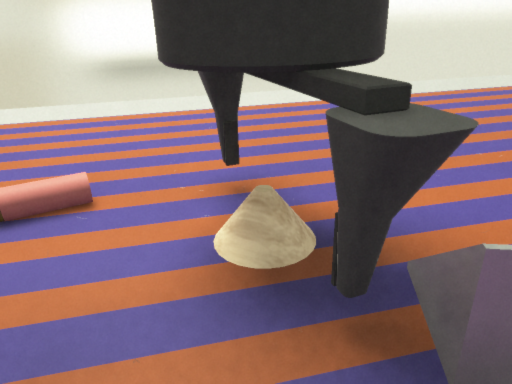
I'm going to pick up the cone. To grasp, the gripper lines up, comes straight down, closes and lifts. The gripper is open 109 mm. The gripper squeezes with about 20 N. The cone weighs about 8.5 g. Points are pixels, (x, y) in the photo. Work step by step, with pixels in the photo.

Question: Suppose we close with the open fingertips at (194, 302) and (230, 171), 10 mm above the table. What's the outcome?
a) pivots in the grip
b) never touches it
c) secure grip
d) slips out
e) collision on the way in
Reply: Way in: clear.
Between the pads: nothing. They close 2 mm to the side of it.
Answer: b
